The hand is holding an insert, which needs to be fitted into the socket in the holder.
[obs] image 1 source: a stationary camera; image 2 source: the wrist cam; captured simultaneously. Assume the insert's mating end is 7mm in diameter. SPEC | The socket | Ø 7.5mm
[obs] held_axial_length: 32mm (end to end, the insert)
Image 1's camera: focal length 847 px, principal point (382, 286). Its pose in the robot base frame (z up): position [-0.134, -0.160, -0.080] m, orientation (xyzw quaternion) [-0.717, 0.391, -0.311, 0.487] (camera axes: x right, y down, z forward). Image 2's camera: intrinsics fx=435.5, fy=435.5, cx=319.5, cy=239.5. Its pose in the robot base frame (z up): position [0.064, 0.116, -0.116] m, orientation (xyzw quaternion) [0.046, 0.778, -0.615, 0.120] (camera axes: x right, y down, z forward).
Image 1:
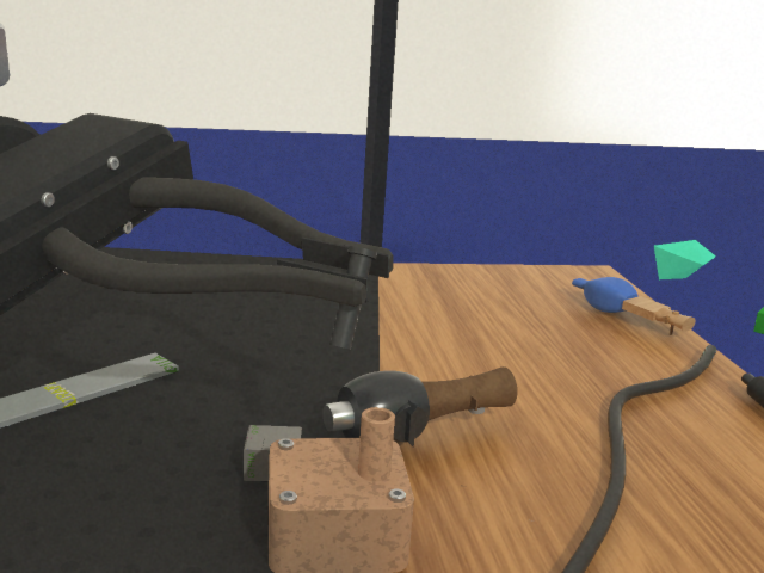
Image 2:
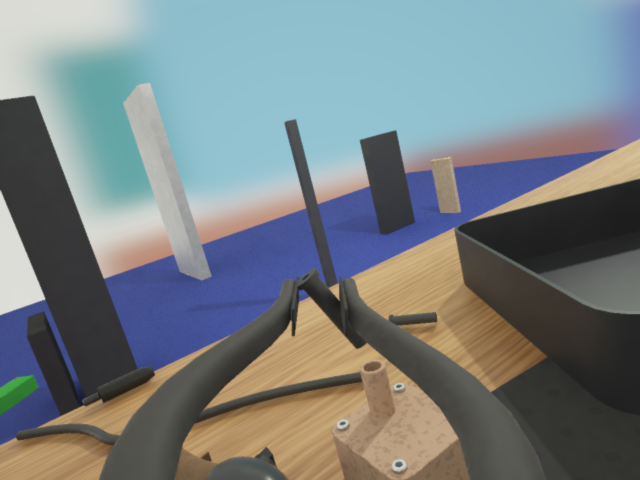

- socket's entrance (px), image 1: (378, 414)
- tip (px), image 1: (340, 347)
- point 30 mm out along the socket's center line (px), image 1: (384, 327)
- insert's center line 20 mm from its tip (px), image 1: (354, 286)
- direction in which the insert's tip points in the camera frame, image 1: [-0.23, 0.97, -0.08]
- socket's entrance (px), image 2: (372, 366)
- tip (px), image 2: (362, 341)
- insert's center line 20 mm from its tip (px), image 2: (327, 302)
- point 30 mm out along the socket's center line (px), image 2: (355, 298)
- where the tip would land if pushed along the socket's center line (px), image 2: (373, 387)
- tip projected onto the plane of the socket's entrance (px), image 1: (337, 400)

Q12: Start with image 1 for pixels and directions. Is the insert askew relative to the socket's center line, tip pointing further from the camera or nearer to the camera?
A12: nearer

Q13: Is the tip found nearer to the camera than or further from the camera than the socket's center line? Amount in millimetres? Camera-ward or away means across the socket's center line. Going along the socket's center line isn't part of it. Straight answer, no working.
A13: 7.8 mm further

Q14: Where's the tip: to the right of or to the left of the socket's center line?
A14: left

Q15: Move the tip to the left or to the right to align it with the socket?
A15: right

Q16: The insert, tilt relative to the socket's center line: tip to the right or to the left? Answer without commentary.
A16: left

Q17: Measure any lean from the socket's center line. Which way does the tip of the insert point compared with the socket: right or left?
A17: Left
